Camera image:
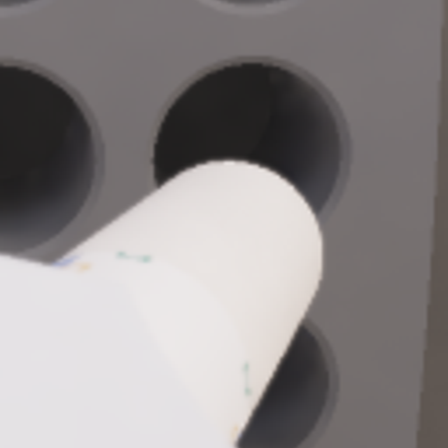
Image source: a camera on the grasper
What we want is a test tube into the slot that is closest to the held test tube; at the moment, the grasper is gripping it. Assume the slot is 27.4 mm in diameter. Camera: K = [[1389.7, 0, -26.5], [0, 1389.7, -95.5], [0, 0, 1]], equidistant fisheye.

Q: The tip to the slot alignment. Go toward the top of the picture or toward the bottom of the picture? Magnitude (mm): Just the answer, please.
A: Up, 7.6 mm
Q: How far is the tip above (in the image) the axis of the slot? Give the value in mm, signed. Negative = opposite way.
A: -7.6
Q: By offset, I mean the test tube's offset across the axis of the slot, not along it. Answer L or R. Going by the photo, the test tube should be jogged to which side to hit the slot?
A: R
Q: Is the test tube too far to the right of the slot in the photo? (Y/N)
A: N
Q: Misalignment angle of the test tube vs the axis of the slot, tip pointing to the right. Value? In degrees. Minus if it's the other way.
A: 21
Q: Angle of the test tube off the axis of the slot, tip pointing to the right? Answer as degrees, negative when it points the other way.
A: 21
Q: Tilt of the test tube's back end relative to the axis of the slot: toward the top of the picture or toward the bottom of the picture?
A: Up
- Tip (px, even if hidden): (229, 253)
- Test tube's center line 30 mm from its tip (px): (178, 312)
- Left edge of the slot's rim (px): (154, 161)
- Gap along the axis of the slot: 20.9 mm
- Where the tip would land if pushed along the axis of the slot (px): (204, 213)
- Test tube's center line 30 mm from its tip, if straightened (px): (278, 329)
